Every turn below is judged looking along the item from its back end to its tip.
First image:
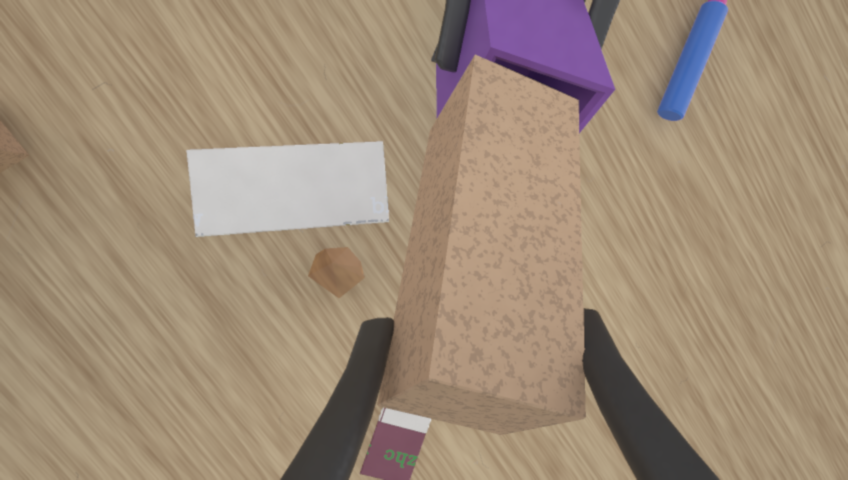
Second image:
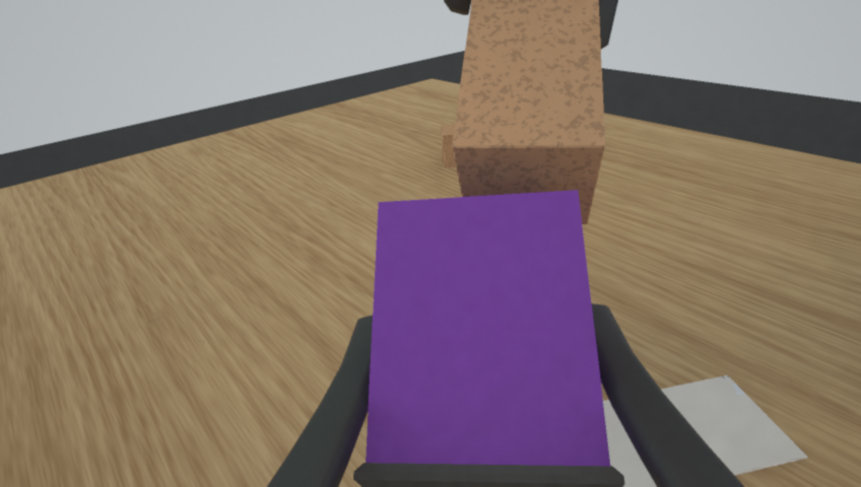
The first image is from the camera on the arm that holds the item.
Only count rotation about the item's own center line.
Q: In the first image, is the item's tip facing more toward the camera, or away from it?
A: away

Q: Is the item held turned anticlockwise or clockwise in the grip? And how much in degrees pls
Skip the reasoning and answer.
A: 28° clockwise
